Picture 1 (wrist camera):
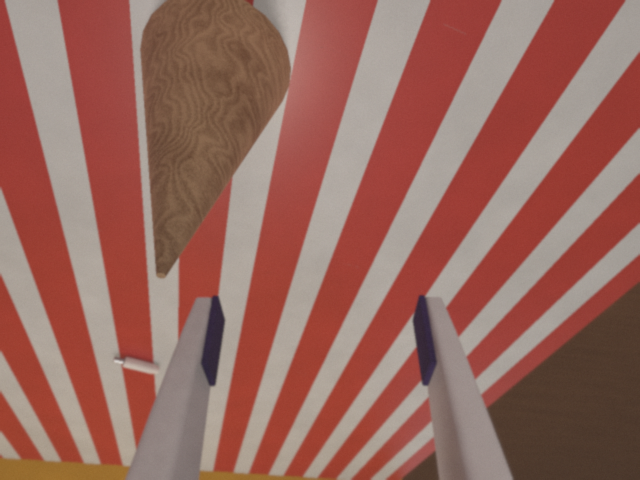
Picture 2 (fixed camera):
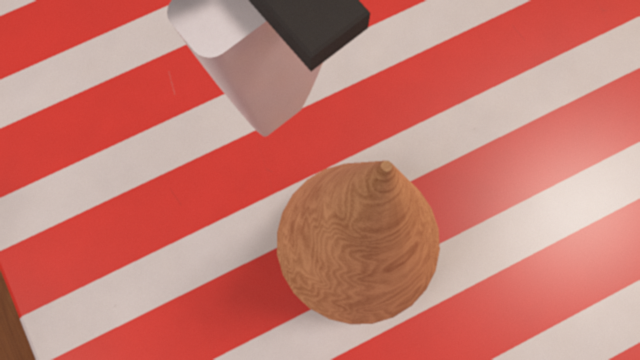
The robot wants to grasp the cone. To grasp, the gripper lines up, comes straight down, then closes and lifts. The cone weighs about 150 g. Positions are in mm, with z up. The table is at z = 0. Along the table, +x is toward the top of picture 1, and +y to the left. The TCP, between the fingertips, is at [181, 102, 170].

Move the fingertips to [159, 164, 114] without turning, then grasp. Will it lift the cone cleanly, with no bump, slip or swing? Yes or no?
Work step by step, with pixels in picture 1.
Open fingertips: [92, 220] and [232, 220]
Their height above the table: 114 mm
Way in: clear.
The fingers overlap it by 29 mm from their tips.
Width at the pads: 19 mm
Once gripped, the pads press on it about 15° from head-on.
Weight: about 150 g
Center of mass: [206, 106], 1 mm horizontally from the middle of where it's gripped
The pads can hold that.
Answer: Yes

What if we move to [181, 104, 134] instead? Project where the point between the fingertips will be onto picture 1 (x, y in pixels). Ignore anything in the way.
[313, 217]

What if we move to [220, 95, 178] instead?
[351, 236]

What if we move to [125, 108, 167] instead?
[303, 383]

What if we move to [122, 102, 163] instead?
[319, 378]

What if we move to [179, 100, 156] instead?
[325, 274]

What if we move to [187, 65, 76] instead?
[411, 104]
